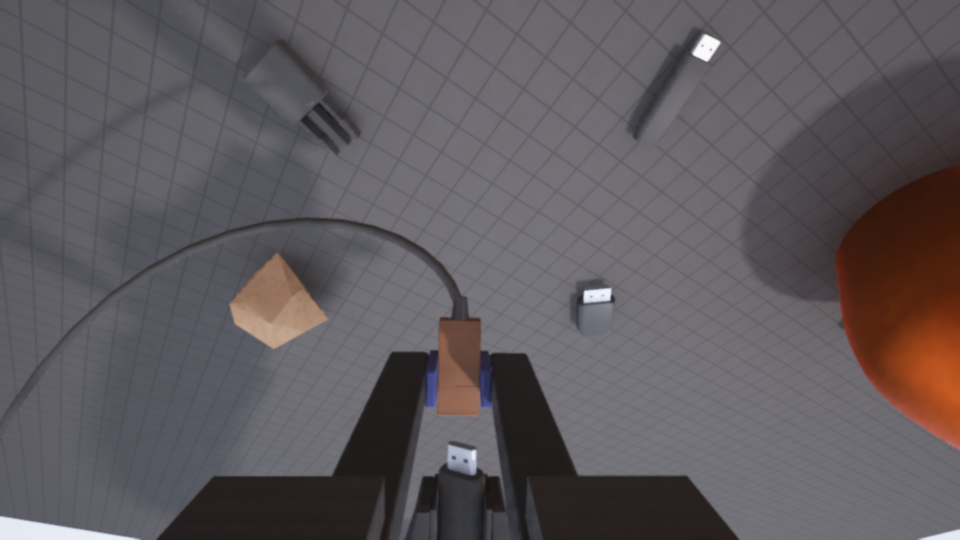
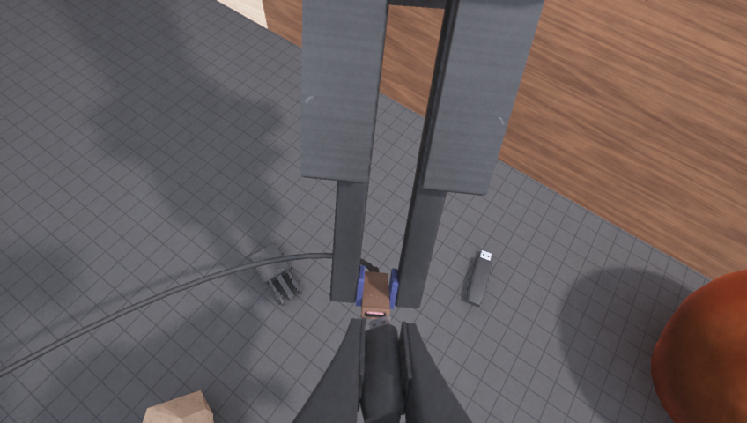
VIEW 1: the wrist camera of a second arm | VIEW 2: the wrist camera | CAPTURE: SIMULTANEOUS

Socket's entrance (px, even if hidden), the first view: [458, 412]
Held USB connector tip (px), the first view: [462, 444]
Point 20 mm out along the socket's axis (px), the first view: [456, 483]
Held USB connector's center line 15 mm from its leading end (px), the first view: [460, 499]
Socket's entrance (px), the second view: [375, 314]
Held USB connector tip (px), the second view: [379, 320]
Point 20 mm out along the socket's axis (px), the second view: [375, 353]
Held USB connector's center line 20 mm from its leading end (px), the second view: [380, 362]
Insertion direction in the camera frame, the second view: [0.00, -0.42, 0.91]
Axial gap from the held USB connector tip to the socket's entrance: 7.3 mm
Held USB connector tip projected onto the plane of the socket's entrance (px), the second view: [379, 307]
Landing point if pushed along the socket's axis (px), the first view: [462, 417]
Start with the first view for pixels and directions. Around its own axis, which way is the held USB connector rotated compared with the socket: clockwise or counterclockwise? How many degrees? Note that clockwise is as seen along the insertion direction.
Counterclockwise, 28 degrees
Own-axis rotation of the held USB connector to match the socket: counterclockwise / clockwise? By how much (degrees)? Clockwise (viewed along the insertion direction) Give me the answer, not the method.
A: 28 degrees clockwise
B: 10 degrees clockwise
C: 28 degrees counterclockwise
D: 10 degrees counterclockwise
A
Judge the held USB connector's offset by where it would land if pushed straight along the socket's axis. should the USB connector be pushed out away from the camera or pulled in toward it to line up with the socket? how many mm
pushed out away from the camera, 3.7 mm
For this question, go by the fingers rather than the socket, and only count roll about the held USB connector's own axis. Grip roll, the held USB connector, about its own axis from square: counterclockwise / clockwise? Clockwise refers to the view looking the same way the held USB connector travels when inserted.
Counterclockwise
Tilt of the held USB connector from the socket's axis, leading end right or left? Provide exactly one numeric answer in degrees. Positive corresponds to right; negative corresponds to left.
0
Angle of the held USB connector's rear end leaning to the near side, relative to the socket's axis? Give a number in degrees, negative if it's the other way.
0
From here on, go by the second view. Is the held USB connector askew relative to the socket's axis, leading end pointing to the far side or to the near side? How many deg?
0 degrees
